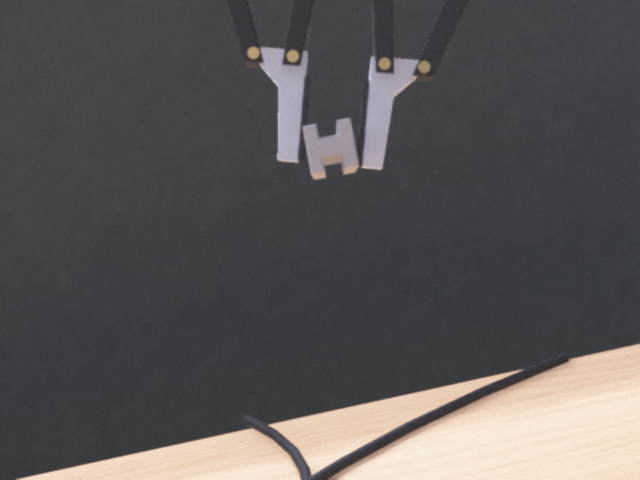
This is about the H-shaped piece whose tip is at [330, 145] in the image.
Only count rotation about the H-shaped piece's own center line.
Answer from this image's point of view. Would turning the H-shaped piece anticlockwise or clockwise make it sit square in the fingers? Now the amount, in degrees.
Clockwise, 15 degrees
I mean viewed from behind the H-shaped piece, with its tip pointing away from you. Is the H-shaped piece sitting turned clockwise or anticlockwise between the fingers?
Clockwise
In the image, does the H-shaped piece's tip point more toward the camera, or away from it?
Toward
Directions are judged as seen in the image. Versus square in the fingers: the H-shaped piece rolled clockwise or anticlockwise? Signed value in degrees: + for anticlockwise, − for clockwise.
15
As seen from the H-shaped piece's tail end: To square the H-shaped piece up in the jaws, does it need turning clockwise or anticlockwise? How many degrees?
Anticlockwise, 15 degrees
